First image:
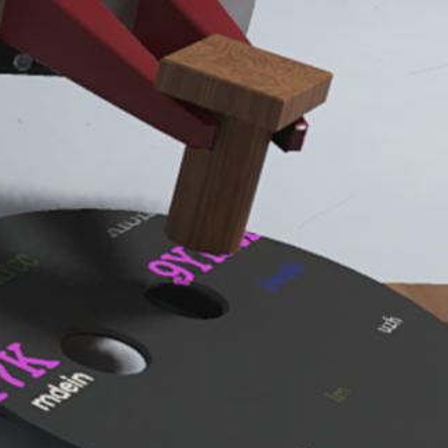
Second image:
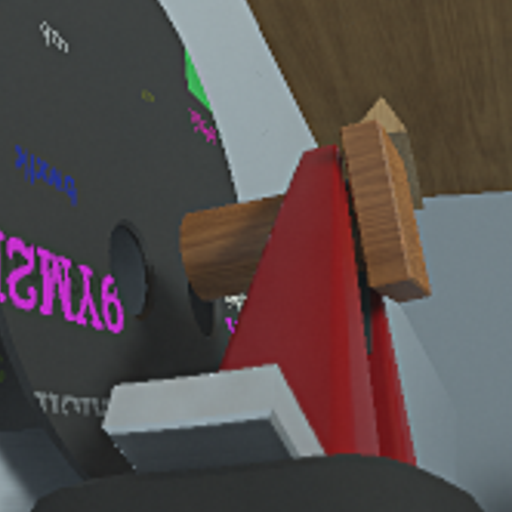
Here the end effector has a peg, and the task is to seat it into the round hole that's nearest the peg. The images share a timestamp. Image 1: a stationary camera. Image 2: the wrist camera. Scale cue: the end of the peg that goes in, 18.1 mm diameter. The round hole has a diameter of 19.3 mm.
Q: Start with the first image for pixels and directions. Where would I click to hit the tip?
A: [202, 237]
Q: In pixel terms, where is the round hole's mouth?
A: [184, 297]
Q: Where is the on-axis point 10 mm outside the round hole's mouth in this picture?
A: [194, 259]
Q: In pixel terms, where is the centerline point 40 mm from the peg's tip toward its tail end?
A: [245, 75]
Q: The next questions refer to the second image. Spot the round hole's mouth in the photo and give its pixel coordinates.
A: [133, 269]
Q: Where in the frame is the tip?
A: [198, 257]
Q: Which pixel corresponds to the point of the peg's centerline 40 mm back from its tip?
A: [394, 216]
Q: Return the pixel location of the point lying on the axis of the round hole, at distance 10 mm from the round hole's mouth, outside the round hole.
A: [177, 262]
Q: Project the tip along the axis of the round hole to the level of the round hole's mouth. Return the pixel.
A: [130, 268]
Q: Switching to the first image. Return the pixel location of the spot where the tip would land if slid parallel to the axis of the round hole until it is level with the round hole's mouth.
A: [186, 296]
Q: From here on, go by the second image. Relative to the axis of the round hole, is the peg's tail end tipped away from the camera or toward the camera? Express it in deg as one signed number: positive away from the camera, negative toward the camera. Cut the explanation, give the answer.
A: 0
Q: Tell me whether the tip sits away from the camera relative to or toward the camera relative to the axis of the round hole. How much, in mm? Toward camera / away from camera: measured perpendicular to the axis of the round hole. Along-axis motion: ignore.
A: toward, 1 mm
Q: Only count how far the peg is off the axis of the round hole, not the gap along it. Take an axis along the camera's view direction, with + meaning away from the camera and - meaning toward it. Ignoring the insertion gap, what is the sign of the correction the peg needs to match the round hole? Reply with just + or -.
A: +
